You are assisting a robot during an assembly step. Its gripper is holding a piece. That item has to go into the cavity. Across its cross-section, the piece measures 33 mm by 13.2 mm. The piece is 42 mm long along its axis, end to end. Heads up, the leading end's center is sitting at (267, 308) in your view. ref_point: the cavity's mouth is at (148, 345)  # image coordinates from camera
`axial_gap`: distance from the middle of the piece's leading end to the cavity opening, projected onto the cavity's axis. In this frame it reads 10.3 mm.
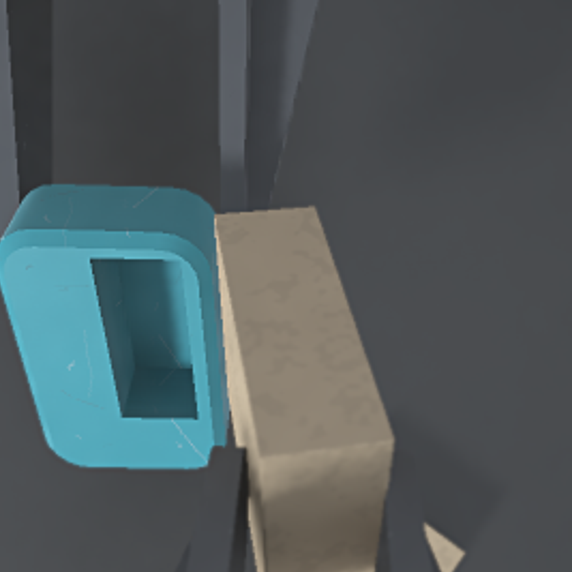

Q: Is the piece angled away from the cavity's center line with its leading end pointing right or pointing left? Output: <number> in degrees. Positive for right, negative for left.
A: -12

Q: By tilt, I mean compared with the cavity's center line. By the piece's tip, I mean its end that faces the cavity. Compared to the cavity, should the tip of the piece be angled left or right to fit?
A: Right.

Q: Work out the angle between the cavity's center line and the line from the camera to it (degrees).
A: 40°

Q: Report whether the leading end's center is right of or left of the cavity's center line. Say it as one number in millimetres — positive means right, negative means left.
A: 16.8

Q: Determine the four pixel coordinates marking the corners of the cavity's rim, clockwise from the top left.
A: (89, 257), (180, 260), (198, 419), (121, 417)

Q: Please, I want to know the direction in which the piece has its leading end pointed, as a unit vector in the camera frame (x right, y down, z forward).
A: [-0.21, -0.72, 0.66]

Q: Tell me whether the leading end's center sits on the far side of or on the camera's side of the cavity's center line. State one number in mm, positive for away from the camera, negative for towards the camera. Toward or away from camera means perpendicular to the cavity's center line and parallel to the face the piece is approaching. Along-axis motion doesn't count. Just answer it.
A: -19.7

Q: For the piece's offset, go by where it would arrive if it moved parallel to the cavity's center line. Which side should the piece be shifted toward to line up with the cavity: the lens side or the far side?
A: the far side

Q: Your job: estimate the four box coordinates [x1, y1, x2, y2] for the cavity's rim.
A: [89, 257, 198, 419]

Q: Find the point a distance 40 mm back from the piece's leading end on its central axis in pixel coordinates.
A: (320, 533)

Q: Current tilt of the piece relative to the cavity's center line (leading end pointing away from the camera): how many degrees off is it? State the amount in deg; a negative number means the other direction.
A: -1

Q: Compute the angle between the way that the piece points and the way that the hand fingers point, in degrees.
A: 12°

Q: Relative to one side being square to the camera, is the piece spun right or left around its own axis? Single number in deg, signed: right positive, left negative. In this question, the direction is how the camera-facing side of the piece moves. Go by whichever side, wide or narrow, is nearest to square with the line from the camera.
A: 9

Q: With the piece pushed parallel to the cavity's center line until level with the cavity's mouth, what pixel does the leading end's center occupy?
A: (270, 269)
